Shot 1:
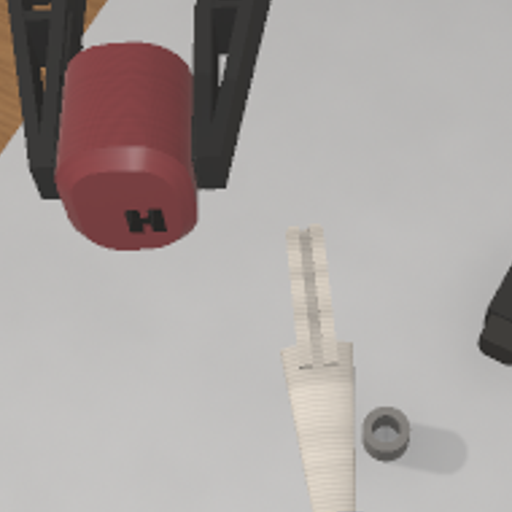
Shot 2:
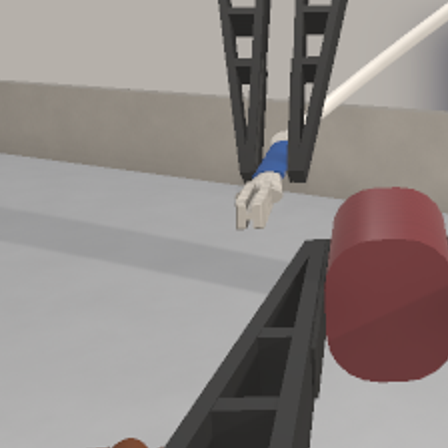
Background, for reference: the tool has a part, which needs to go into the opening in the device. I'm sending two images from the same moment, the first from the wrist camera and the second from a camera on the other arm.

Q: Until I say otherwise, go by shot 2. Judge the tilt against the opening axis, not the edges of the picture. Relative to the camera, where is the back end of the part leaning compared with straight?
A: Away from the camera

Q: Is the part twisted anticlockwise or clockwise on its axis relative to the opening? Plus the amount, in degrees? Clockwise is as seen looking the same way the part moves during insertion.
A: 0°

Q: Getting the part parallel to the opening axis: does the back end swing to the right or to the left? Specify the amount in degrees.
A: Right, 1°
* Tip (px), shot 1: (304, 231)
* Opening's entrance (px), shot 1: (145, 221)
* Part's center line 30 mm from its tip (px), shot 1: (328, 461)
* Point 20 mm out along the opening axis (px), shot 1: (140, 349)
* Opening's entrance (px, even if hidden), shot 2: (376, 257)
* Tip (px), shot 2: (249, 216)
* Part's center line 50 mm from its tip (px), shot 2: (274, 165)
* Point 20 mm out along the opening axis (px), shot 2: (377, 207)
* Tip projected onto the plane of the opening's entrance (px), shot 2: (242, 234)
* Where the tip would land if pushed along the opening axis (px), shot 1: (302, 189)

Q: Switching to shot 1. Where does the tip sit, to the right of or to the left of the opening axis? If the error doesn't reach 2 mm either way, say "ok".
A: Right
